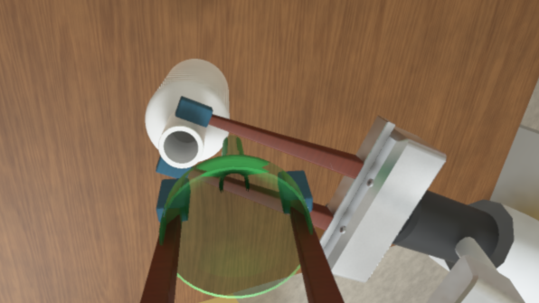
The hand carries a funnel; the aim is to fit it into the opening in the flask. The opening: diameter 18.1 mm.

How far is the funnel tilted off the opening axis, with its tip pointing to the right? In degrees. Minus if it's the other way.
0.0
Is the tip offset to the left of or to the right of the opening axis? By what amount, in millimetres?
25 mm right
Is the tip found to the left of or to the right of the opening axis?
right
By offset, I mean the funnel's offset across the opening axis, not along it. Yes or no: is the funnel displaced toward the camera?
Yes
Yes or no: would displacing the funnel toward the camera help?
No
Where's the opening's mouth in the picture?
(181, 147)
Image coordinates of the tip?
(232, 144)
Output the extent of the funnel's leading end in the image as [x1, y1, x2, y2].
[222, 135, 241, 153]
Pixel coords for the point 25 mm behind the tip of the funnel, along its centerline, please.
(233, 163)
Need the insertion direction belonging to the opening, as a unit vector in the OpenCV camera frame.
[-0.07, -0.45, 0.89]
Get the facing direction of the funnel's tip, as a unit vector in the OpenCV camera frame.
[-0.07, -0.45, 0.89]
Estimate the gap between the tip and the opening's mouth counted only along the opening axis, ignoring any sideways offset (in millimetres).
11
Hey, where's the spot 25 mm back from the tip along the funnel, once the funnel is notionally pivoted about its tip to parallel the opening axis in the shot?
(233, 163)
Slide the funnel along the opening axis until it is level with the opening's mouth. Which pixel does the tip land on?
(231, 137)
